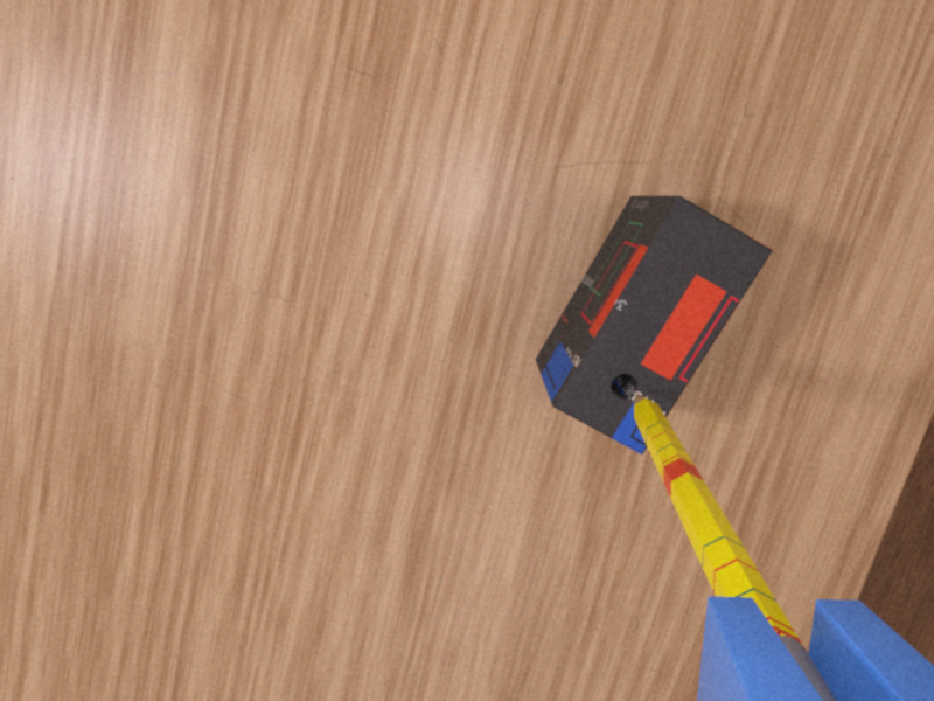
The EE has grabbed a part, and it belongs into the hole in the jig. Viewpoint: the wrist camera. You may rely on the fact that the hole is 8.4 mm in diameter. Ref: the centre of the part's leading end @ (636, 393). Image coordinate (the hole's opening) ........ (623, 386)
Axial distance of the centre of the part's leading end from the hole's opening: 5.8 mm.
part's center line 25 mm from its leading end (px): (649, 418)
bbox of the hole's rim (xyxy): [610, 373, 637, 398]
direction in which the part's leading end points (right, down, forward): [0.08, -0.21, 0.97]
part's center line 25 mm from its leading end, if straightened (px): (657, 418)
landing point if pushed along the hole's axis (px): (632, 388)

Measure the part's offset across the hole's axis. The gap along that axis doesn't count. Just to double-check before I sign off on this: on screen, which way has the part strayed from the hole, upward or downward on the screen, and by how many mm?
Downward, 0.8 mm

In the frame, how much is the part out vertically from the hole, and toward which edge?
0.8 mm, toward the bottom edge

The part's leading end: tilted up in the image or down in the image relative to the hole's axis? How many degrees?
0.0 degrees

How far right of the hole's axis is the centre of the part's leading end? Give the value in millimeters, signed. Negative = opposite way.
+2.8

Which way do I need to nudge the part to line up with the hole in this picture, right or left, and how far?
Left, 2.8 mm
